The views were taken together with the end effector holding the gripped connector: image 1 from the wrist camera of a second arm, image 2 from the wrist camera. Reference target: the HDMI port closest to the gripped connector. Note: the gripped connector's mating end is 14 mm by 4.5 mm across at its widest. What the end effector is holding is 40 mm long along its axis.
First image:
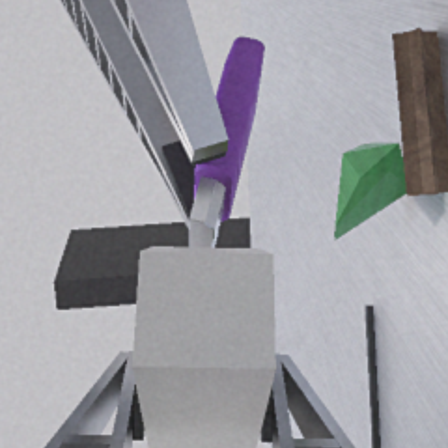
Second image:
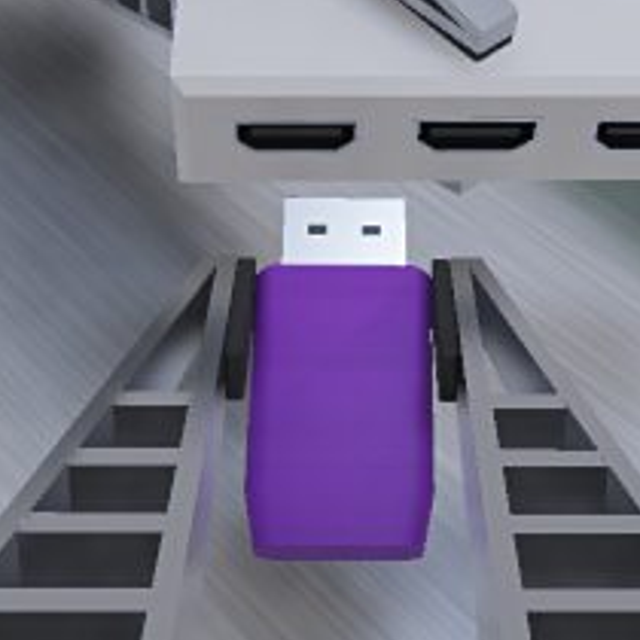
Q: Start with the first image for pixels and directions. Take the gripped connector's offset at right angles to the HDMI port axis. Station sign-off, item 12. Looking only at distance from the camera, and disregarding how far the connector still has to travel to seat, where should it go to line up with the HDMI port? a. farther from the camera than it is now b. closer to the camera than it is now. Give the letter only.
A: b
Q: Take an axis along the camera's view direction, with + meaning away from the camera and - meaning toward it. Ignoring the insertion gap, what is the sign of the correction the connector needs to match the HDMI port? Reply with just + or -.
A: -
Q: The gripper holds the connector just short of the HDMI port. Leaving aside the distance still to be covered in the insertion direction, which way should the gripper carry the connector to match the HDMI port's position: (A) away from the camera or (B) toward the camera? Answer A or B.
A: B
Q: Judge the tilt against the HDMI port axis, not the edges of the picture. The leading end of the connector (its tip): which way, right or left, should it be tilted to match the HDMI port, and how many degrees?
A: Right, 12°
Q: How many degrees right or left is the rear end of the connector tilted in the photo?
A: 12° right.
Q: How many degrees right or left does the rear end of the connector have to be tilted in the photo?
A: 12° left.
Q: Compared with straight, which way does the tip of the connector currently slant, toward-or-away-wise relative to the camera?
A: Away from the camera
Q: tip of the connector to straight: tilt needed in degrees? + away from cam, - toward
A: -2°
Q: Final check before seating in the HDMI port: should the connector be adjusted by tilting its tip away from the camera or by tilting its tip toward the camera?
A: It should be adjusted by tilting its tip 2° toward the camera.
